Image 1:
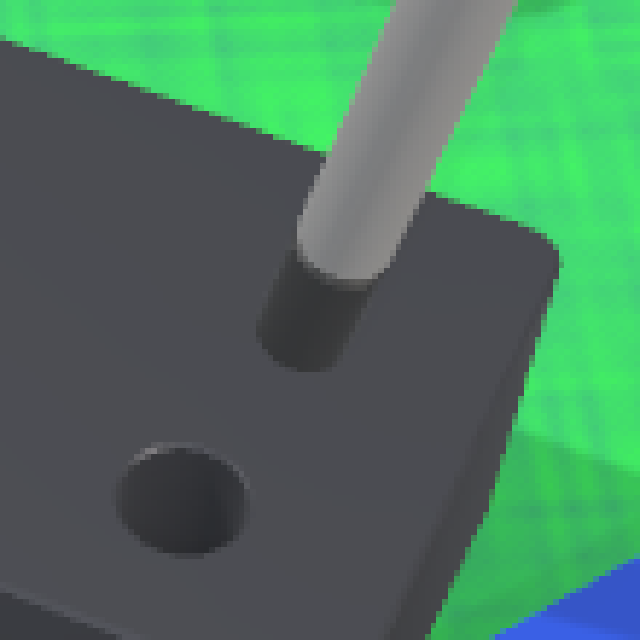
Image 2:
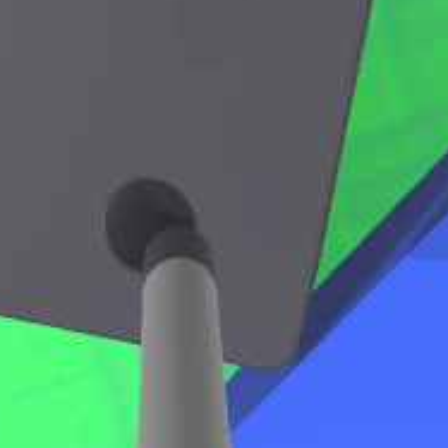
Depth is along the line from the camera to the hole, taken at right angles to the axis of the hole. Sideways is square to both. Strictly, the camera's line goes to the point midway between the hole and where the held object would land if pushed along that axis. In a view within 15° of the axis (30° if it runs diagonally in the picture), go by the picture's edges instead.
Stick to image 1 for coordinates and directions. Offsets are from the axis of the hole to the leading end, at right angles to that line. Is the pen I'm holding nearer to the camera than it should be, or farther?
It's farther than it should be.
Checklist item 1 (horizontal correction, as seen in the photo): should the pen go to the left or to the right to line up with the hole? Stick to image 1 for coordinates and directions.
Left
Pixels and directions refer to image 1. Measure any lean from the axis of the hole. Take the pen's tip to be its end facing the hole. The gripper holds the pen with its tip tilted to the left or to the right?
The tip is tilted to the left.
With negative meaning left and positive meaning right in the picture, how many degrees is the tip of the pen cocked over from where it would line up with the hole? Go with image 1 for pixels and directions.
-9°
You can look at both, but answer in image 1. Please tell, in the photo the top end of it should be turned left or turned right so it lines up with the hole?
left
